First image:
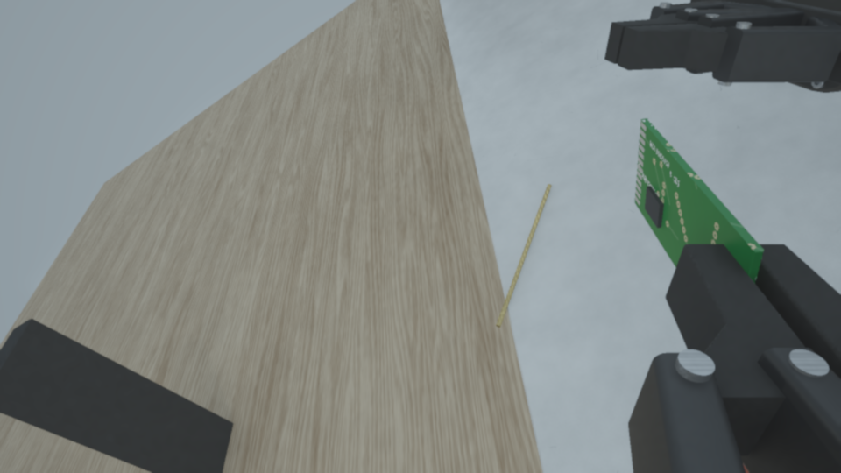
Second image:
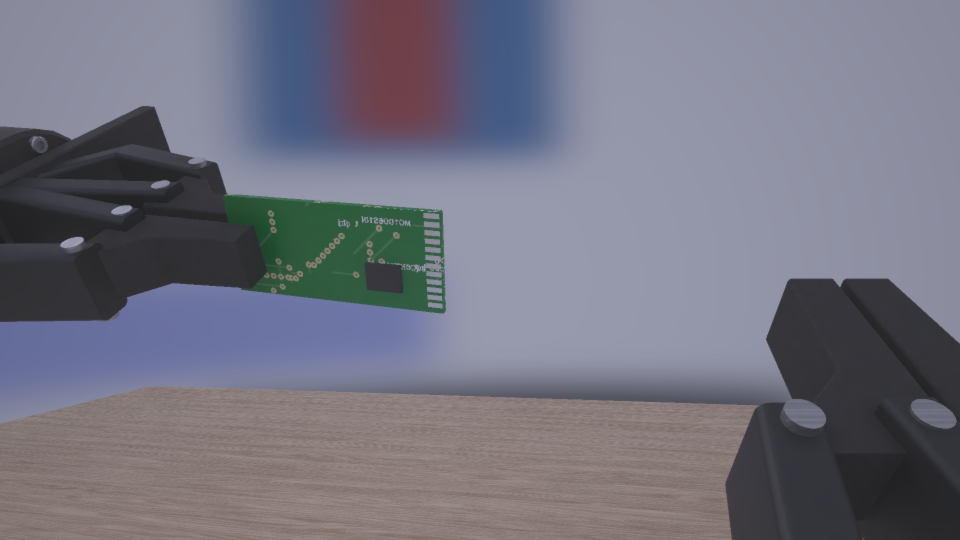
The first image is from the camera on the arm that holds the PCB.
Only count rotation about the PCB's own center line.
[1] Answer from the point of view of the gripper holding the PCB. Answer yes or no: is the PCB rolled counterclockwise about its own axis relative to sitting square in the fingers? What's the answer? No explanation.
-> Yes

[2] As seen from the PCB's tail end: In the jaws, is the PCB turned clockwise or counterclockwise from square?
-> Counterclockwise

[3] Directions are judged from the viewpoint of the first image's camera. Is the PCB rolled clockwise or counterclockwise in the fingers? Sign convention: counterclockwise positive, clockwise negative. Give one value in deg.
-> 10
